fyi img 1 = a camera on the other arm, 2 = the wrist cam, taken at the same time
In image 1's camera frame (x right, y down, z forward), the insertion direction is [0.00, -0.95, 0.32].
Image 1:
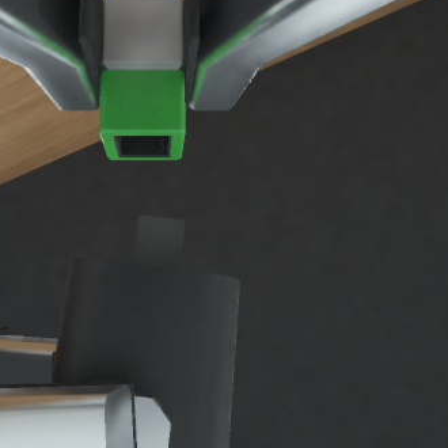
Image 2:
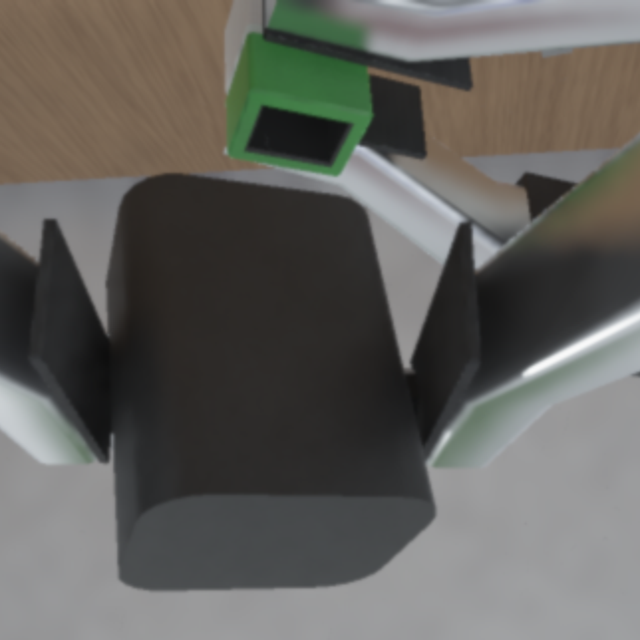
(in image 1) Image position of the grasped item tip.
[161, 224]

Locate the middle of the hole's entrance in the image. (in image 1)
[143, 147]

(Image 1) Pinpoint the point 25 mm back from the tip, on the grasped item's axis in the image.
[142, 385]

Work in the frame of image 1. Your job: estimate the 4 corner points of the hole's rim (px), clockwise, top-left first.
[116, 136], [168, 136], [167, 156], [121, 156]

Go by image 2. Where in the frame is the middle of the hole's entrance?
[298, 137]

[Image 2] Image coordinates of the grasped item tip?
[227, 207]

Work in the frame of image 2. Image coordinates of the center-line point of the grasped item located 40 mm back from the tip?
[264, 481]

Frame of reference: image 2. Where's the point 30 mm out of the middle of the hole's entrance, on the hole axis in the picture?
[310, 332]

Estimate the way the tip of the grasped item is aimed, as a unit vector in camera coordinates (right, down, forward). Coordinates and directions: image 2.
[-0.12, -0.89, 0.44]

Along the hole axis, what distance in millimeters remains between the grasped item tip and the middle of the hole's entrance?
11 mm

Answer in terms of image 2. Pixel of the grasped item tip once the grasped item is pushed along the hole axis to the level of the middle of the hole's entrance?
[226, 140]

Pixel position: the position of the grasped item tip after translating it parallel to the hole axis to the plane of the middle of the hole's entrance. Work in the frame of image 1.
[161, 161]

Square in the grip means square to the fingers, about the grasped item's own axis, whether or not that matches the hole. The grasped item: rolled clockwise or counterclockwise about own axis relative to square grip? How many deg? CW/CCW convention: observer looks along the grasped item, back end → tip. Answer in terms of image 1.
Clockwise, 16.9 deg

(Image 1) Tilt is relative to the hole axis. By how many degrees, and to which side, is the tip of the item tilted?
7.1° to the right

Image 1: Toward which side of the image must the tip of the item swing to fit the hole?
Left

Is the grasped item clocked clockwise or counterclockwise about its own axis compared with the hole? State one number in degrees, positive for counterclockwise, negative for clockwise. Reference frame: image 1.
-0.2

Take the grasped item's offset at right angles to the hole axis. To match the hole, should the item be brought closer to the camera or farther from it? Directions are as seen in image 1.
Closer

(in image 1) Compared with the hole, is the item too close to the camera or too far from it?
Too far
